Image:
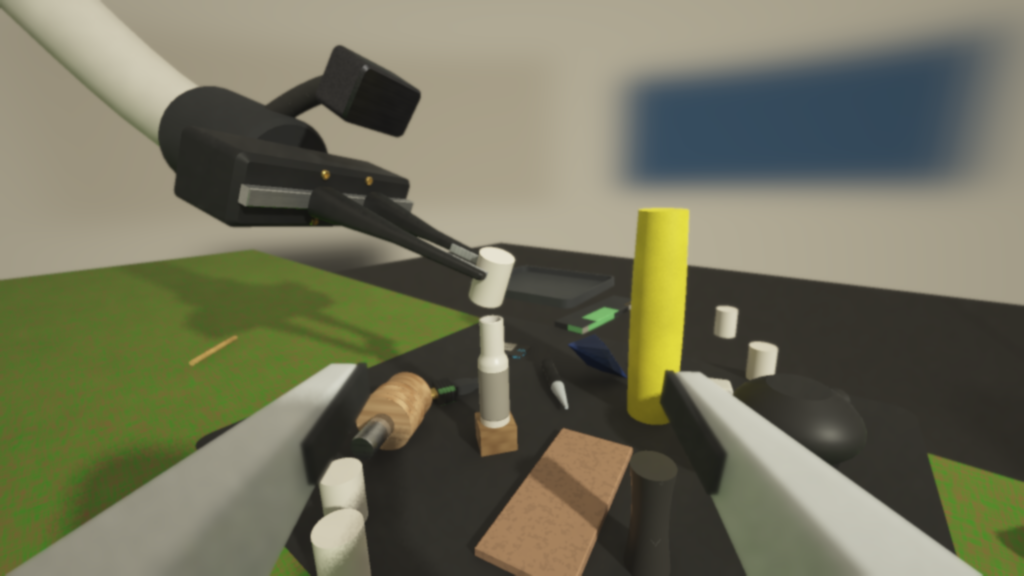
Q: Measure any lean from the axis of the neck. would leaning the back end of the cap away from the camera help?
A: yes
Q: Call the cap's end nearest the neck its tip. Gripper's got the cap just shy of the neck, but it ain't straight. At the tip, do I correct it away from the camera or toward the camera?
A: Toward
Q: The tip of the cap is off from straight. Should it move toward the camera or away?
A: toward
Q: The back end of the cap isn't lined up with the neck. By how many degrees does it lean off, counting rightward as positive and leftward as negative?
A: +15.4°
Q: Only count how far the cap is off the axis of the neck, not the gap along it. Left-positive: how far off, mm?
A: 2.7 mm
